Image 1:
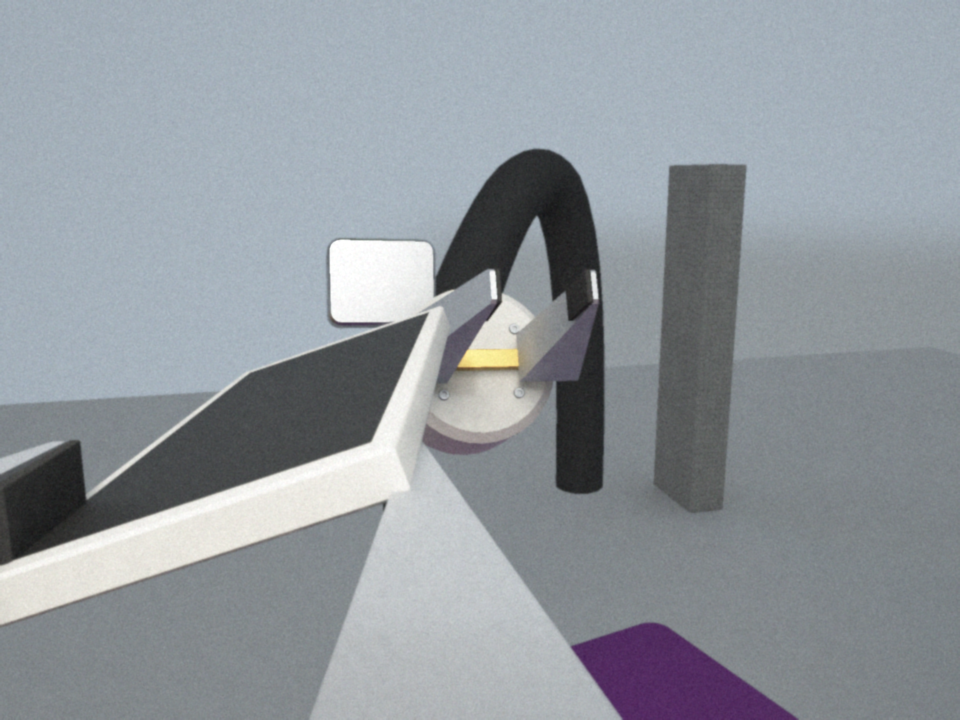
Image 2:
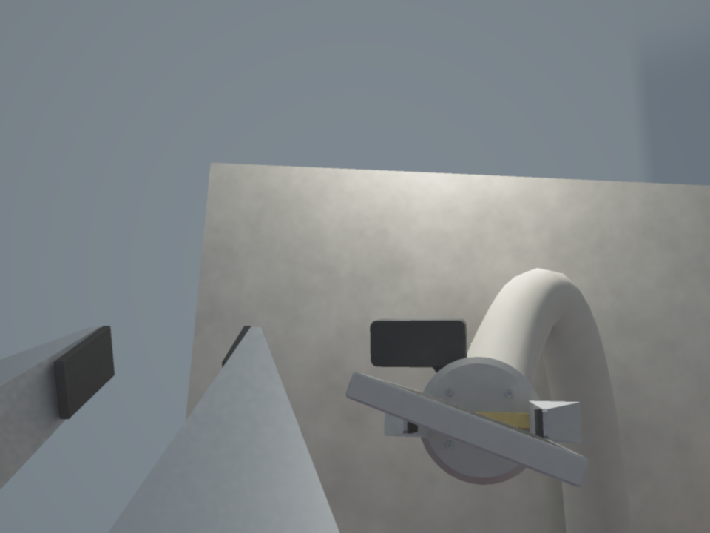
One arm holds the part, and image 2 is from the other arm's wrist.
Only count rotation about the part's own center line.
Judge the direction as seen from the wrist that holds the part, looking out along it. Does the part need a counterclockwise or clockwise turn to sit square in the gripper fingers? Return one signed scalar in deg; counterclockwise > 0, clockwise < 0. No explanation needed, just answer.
-19
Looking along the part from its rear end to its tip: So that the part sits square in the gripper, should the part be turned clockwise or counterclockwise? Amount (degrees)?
clockwise, 19°
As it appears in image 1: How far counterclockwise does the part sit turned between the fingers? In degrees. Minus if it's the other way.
19
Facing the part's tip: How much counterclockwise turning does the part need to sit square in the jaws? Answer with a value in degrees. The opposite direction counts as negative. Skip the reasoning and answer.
19
